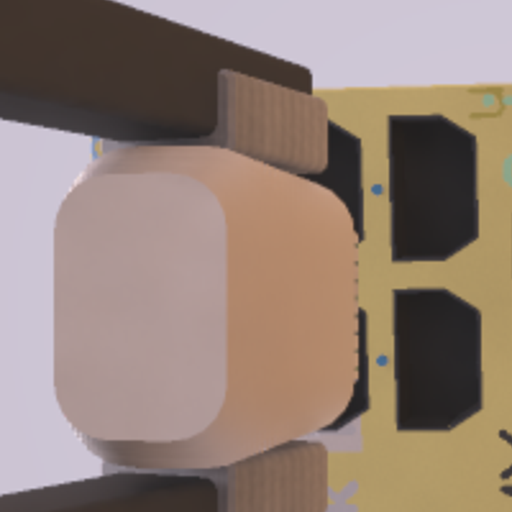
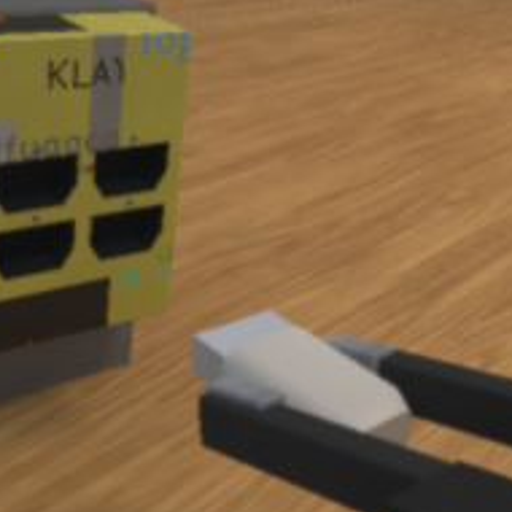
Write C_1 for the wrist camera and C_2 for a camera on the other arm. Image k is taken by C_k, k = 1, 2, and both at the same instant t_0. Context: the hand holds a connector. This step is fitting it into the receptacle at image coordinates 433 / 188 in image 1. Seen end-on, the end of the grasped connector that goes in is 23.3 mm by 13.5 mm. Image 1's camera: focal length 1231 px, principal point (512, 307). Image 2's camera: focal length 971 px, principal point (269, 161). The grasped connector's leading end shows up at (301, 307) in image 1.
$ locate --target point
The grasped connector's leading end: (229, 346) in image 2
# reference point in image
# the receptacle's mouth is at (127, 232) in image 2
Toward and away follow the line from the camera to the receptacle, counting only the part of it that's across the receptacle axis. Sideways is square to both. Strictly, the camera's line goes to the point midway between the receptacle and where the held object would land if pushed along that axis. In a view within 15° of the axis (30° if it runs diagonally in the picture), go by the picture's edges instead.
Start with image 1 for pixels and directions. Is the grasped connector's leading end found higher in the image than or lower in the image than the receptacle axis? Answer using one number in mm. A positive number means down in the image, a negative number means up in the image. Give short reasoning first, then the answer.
Tip at (301, 307), receptacle at (433, 188)
Gap along the axis ≈ 72.2 mm
Pushed straight in, it lands at (415, 268)
Its miss has a component of 80.1 px down in the image
Scale that way ≈ 5.8 px/mm
Offset = 80.1 / 5.8 = 13.8 mm
Answer: +13.8
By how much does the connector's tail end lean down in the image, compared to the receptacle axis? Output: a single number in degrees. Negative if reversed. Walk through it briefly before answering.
Tip at (301, 307)
30 mm back along its center line: (213, 307)
If it were straight, that would be at (211, 337)
The difference has a component of 30.5 px up in the image
At about 10.91 px/mm, that's 30.5 / 10.91 = 2.8 mm
Its tail end leans asin(2.8 / 30) = 5° that way, so its tip points down in the image
Answer: -5
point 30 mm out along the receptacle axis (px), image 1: (399, 187)
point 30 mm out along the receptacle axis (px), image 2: (180, 274)
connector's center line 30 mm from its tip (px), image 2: (319, 409)
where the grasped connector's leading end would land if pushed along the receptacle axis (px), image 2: (86, 229)
